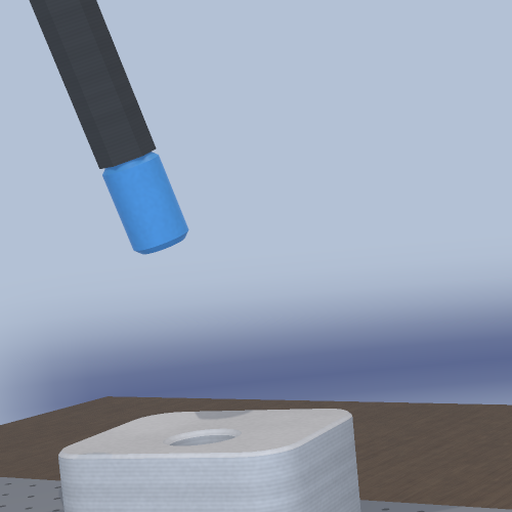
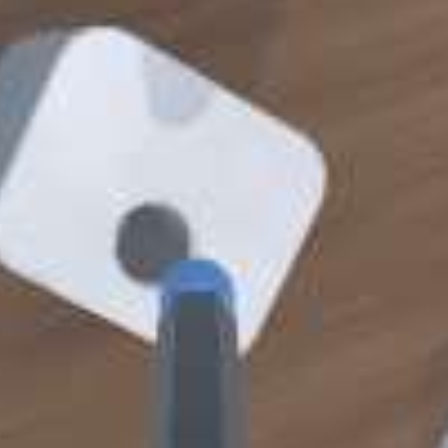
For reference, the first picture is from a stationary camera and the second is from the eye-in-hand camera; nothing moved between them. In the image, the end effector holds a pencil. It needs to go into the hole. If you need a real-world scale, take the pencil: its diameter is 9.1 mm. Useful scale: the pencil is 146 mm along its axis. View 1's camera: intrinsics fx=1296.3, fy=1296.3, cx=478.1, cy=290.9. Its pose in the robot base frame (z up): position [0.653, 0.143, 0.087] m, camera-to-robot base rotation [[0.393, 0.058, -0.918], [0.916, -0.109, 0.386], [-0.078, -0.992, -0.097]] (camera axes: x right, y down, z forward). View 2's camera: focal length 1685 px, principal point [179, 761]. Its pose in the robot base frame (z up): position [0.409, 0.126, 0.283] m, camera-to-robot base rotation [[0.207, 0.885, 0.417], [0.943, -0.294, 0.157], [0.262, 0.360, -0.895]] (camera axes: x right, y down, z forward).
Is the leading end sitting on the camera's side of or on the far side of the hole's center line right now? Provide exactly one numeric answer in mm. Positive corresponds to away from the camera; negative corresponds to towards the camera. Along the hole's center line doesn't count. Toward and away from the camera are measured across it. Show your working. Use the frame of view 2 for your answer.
View 2: leading end at [197, 293], hole at [155, 244]
View 1: leading end at [163, 245], hole at [202, 437]
Let g be the gap along the axis, d the offset away from view 2's camera, and s the offset downward in view 2
s ≈ 3.9 mm
In view 2 it looks 6.7 mm out along the axis: 0.26 g + 0.96 d - 0.03 s = 6.7
In view 1 it looks 30.7 mm out along the axis: 0.98 g - 0.07 d - 0.17 s = 30.7
Solving: g = 31.9 mm, d = -1.5 mm
Answer: -1.5
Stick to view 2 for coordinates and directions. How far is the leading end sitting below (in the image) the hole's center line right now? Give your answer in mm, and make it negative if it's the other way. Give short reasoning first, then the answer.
Leading end at [197, 293], hole at [155, 244]
Gap along the axis ≈ 31.8 mm
Pushed straight in, it lands at [135, 268]
Its miss has a component of 29.2 px down in the image
Scale that way ≈ 7.44 px/mm
Offset = 29.2 / 7.44 = 3.9 mm
Answer: 3.9
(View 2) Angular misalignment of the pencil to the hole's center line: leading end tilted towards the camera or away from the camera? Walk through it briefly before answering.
Leading end at [197, 293]
50 mm back along its center line: [197, 422]
If it were straight, that would be at [338, 351]
The difference has a component of 99.9 px towards the camera
At about 9.73 px/mm, that's 99.9 / 9.73 = 10.3 mm
Its back end leans asin(10.3 / 50) = 12° that way, so its leading end points away from the camera
Answer: away
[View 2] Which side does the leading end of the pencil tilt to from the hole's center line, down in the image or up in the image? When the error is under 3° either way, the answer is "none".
up
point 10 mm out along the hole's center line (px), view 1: [196, 376]
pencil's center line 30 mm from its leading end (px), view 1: [88, 63]
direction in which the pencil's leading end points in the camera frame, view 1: [0.31, 0.91, 0.27]
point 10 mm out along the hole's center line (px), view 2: [173, 250]
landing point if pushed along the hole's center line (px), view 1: [183, 442]
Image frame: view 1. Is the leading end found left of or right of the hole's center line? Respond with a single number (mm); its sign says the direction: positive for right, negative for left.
-3.0
